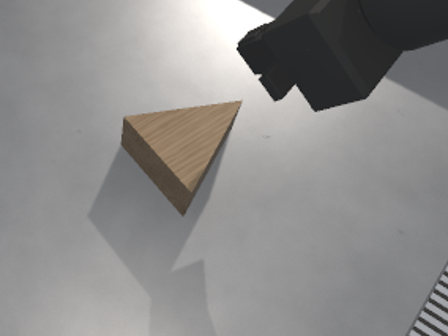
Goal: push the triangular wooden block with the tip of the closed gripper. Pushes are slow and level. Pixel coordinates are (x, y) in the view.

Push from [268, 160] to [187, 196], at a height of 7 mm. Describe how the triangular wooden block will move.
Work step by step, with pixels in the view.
In the view, it goes mostly left.
The center of mass is at [182, 149]. Projected to the push's height, it's at [180, 156].
The push's line passes below the center of mass.
Pushing left, below the center of mass, turns it clockwise.
Answer: It slides, and turns clockwise by about 20° (seen from above).
